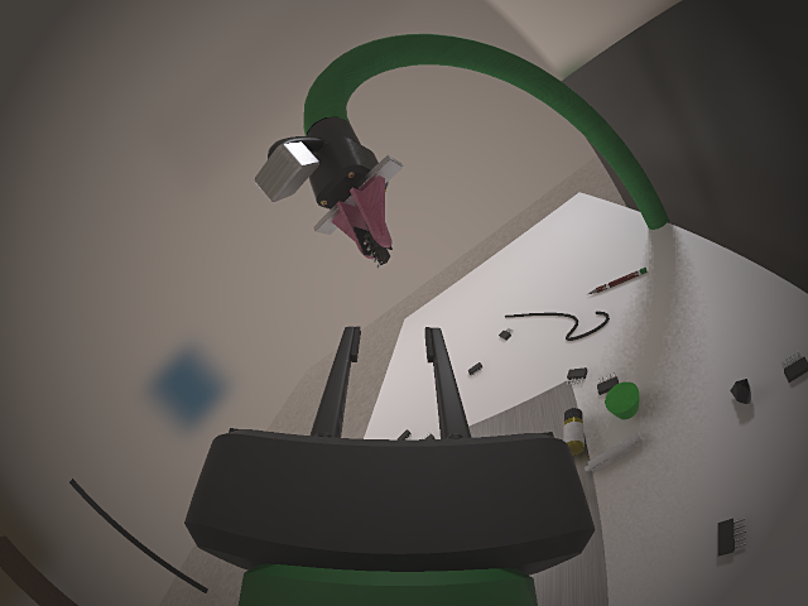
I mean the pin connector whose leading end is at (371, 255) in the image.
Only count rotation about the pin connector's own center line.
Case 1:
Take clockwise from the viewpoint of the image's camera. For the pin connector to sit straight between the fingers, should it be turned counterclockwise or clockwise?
counterclockwise
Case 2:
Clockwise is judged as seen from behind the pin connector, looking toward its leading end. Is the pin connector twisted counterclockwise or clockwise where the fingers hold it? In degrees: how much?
counterclockwise, 15°
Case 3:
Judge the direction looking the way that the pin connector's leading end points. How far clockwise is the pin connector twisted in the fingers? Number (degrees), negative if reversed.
-15
